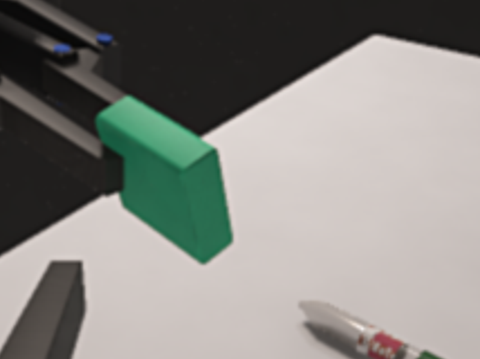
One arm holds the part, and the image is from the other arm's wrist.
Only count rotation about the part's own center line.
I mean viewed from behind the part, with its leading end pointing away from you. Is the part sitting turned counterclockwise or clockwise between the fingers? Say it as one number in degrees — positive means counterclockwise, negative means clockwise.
-17
